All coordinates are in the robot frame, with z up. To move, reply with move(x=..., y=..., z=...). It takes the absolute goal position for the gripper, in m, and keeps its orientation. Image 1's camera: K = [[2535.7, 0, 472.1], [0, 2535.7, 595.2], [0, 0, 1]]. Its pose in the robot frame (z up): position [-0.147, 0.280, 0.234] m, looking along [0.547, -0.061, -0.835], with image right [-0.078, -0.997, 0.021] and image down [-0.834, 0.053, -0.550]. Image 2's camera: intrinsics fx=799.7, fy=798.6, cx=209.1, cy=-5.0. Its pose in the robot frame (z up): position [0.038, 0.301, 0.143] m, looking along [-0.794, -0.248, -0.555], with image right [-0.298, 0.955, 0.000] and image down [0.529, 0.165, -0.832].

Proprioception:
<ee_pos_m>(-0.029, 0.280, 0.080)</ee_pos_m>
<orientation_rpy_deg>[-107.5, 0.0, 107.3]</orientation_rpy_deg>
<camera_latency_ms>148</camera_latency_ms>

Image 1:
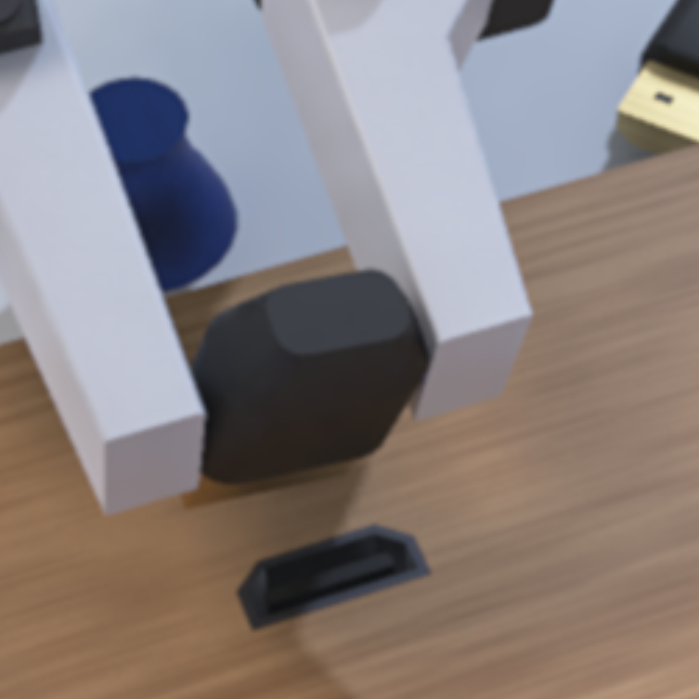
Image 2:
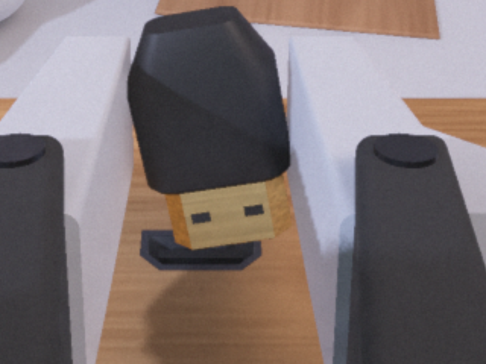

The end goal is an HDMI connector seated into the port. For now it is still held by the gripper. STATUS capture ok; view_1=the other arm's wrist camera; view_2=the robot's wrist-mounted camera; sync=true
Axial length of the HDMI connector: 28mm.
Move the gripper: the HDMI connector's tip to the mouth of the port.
move(x=-0.033, y=0.275, z=0.070)

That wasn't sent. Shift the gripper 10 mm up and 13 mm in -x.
move(x=-0.042, y=0.280, z=0.090)
